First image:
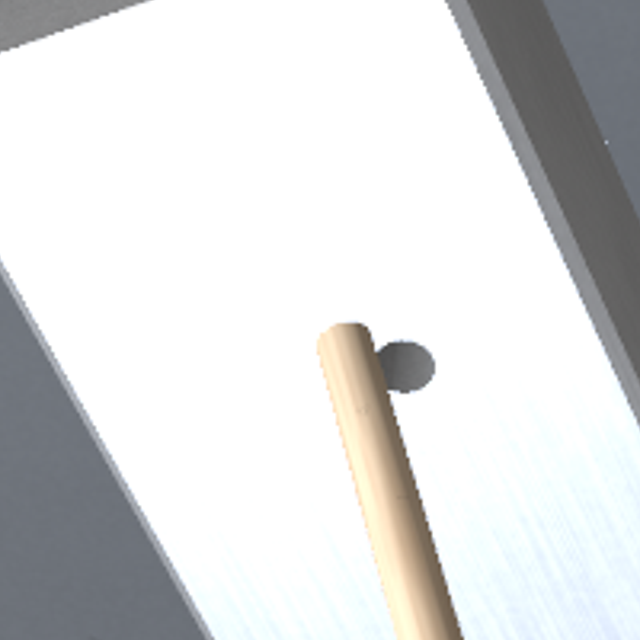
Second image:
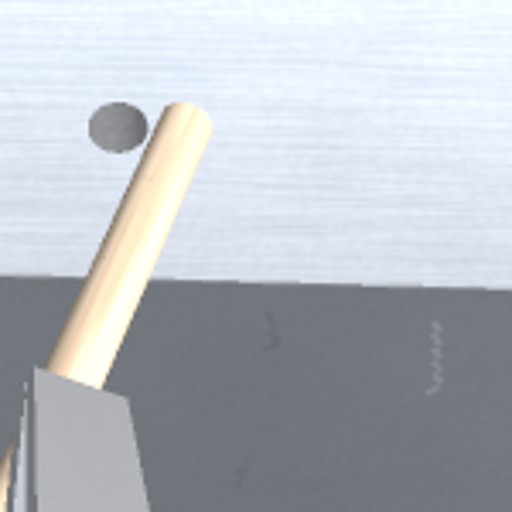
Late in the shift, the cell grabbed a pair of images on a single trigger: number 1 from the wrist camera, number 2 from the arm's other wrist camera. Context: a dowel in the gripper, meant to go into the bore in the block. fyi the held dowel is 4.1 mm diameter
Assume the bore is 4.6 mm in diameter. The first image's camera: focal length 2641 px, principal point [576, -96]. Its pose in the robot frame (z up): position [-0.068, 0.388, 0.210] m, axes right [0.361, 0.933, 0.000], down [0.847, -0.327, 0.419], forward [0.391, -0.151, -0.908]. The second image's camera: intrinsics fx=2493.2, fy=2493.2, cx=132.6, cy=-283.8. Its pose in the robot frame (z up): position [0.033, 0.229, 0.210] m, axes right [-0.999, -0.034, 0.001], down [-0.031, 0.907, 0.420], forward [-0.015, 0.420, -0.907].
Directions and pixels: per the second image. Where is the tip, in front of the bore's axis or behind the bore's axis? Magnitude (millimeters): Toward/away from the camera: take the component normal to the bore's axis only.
In front, 2.1 mm
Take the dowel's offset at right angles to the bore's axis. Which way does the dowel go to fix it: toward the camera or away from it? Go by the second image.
Away from the camera, 2.1 mm.
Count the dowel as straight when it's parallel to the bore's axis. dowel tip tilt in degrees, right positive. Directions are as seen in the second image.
19
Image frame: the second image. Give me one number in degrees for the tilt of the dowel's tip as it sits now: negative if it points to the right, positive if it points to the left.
-19°
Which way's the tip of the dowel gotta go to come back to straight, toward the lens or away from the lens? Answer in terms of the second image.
Away
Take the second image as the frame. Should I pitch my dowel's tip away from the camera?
Yes.
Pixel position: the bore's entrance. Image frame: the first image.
[403, 366]
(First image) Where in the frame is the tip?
[343, 341]
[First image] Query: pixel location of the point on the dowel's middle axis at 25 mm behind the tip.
[425, 625]
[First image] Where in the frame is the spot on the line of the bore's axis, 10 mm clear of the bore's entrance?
[395, 450]
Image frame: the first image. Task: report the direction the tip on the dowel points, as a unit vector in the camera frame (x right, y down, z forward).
[-0.28, -0.60, 0.75]
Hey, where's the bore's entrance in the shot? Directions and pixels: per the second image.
[118, 127]
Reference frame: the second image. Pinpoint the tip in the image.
[186, 122]
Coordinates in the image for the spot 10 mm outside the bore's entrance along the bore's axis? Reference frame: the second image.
[117, 206]
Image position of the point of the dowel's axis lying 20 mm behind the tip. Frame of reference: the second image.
[99, 317]
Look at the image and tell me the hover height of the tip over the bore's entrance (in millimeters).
2.5 mm
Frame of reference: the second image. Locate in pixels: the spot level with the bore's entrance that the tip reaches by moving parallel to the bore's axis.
[186, 103]
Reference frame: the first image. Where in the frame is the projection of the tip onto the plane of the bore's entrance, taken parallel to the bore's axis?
[346, 321]
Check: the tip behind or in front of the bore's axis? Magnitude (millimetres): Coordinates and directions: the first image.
In front, 3.3 mm
